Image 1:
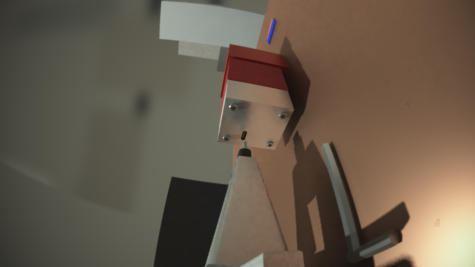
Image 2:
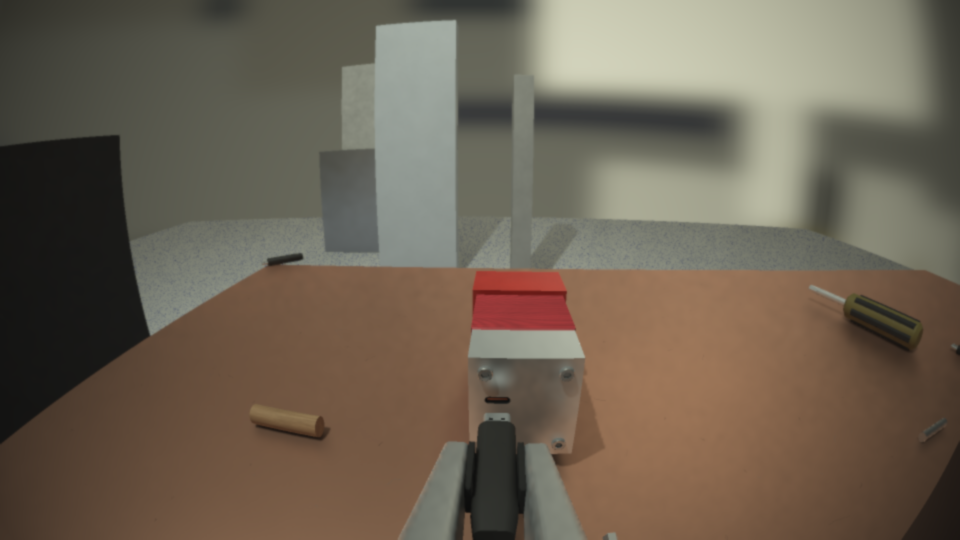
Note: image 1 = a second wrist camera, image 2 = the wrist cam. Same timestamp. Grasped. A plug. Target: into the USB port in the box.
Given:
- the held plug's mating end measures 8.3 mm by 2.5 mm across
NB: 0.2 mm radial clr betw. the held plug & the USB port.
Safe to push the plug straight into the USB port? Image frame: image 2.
Yes. It's lined up and straight, so push it straight in.
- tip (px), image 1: (243, 145)
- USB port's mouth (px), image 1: (243, 135)
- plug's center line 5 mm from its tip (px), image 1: (244, 151)
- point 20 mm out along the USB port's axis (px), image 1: (244, 159)
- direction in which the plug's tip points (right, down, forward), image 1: [0.00, -0.68, 0.73]
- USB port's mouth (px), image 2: (497, 400)
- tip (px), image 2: (497, 415)
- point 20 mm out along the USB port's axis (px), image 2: (496, 439)
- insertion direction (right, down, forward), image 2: [0.04, -0.27, 0.96]
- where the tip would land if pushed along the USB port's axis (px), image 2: (497, 400)
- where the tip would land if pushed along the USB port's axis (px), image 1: (243, 135)
